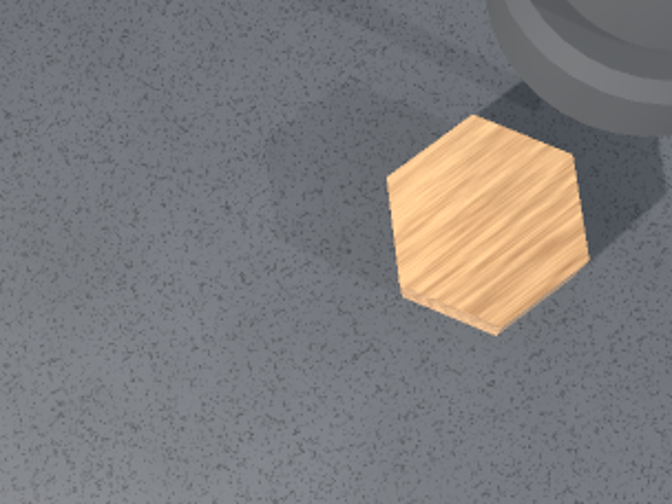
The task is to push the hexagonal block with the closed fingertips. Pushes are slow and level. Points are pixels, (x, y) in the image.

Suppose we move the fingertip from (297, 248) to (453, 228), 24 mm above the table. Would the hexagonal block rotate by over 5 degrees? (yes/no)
no
